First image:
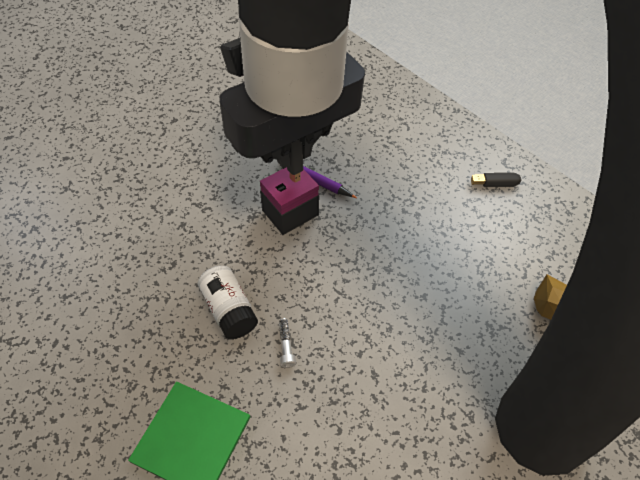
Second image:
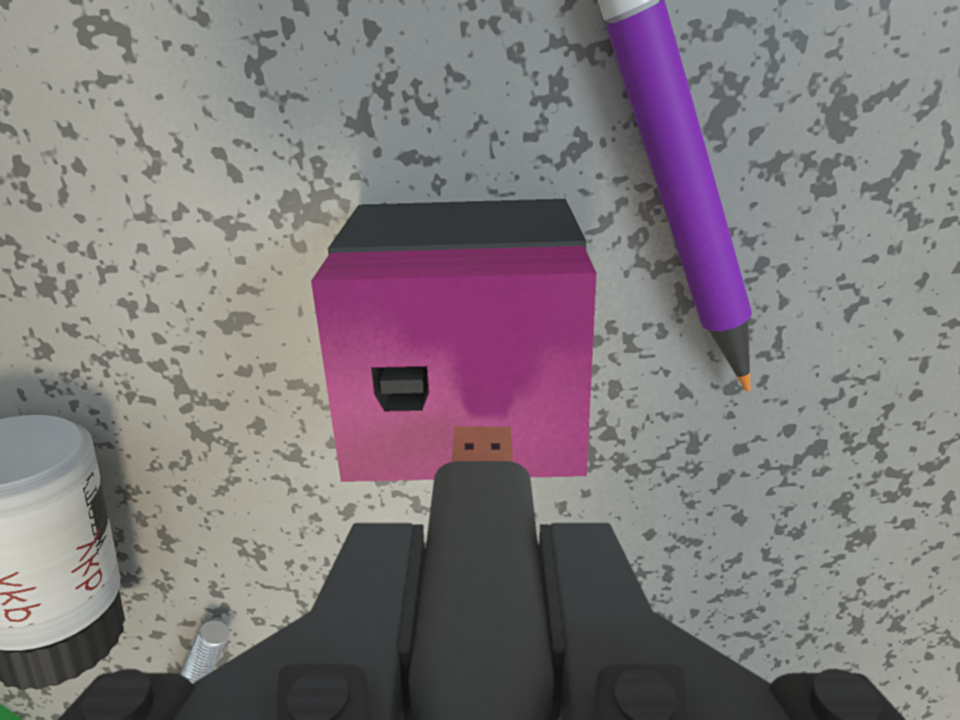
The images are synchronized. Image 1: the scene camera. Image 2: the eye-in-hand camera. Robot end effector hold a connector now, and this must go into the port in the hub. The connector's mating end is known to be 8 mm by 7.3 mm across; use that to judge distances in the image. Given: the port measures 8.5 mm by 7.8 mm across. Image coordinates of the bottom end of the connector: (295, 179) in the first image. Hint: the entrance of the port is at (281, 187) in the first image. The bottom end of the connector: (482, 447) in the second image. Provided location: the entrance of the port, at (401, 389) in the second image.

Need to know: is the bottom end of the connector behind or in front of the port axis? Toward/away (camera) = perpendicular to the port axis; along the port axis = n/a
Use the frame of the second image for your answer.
behind
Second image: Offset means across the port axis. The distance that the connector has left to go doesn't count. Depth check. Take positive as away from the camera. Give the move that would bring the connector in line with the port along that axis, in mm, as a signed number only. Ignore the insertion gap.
-3.4
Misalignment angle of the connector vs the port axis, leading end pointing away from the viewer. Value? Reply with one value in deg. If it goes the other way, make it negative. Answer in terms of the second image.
3
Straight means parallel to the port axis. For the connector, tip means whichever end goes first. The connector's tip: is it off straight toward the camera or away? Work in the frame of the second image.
Away, by 3°.
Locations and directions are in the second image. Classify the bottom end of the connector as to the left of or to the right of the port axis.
right
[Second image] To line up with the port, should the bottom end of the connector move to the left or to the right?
left
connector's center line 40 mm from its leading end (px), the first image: (293, 145)
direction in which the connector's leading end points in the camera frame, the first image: [0.00, 0.60, 0.80]
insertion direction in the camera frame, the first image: [-0.02, 0.57, 0.82]
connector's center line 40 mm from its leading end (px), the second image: (481, 681)
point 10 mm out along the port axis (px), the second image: (393, 424)
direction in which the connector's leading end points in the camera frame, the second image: [0.00, -0.40, 0.92]
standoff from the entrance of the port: 8.5 mm
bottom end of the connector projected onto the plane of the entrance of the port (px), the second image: (482, 416)
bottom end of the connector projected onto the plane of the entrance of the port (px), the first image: (295, 185)
